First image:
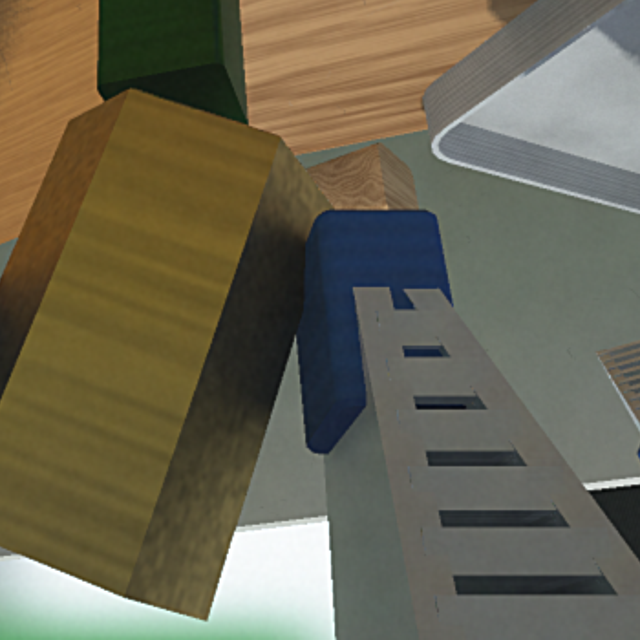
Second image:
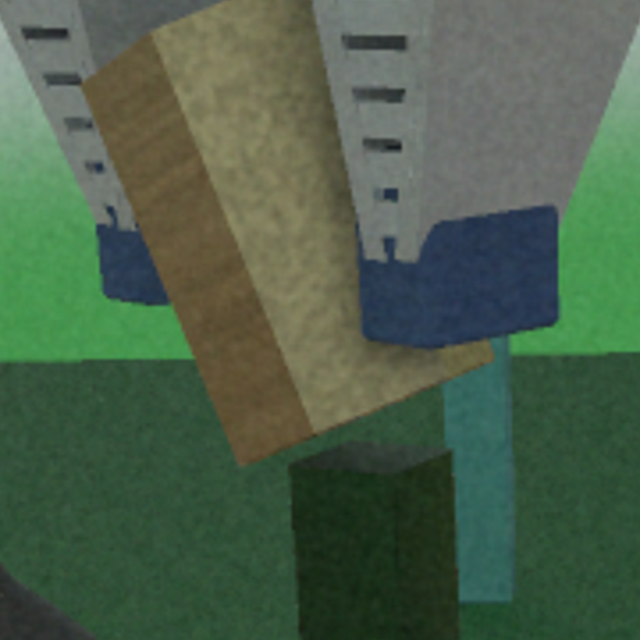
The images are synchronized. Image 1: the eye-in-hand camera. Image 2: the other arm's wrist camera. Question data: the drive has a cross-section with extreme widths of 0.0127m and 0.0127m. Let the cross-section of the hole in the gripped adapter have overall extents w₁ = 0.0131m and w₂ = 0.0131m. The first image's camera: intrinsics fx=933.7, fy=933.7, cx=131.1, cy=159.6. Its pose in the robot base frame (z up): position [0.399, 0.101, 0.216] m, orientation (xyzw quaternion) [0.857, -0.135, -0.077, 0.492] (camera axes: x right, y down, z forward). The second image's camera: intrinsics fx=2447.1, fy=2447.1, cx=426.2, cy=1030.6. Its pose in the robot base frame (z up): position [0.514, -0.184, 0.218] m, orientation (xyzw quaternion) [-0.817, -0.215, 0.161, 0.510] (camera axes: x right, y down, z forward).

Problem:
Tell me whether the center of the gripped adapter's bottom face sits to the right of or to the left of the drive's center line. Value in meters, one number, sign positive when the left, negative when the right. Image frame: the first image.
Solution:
-0.002
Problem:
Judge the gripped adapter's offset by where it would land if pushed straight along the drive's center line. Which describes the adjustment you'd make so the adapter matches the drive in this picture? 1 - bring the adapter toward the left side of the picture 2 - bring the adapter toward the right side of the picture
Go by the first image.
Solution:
1
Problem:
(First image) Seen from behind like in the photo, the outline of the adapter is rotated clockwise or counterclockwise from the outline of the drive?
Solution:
clockwise
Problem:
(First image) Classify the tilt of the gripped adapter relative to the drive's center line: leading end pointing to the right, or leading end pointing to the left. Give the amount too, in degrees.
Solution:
21° right
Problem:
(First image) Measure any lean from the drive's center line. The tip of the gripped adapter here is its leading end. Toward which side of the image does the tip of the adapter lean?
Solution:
Right
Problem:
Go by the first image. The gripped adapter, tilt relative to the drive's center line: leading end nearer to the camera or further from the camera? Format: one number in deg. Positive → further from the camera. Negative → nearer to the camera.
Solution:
-7
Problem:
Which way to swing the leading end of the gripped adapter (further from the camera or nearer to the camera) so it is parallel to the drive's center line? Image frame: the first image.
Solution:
Further
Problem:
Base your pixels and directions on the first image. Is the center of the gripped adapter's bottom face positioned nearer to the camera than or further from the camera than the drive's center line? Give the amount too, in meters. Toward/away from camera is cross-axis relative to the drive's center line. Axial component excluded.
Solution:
0.002 m further
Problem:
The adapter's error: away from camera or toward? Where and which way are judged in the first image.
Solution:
Away from the camera.
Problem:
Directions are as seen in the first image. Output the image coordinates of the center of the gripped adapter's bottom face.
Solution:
[199, 161]
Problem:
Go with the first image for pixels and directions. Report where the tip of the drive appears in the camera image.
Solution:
[175, 108]
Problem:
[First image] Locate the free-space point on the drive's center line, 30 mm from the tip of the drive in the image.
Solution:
[183, 407]
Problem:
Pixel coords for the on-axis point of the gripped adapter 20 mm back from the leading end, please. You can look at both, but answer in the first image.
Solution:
[129, 351]
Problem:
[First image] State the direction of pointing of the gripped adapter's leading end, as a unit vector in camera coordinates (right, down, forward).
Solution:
[0.35, -0.87, 0.34]
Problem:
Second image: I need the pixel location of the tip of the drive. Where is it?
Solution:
[371, 456]
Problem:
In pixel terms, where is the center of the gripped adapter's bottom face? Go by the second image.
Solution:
[368, 414]
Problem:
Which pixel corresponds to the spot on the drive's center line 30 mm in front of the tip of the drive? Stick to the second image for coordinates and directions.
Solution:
[354, 144]
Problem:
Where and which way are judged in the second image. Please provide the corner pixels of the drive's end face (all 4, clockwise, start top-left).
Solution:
[284, 465], [352, 439], [456, 448], [391, 475]
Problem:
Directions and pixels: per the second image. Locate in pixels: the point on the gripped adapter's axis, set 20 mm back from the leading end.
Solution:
[289, 218]
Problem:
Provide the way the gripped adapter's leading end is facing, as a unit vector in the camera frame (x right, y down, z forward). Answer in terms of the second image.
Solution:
[0.38, 0.89, 0.24]
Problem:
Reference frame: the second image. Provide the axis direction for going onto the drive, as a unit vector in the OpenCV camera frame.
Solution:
[0.04, 0.90, 0.43]
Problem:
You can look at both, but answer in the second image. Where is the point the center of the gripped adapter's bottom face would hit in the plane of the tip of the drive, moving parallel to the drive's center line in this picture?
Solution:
[371, 463]
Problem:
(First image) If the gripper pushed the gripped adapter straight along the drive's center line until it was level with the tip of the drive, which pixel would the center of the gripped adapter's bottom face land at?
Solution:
[198, 119]
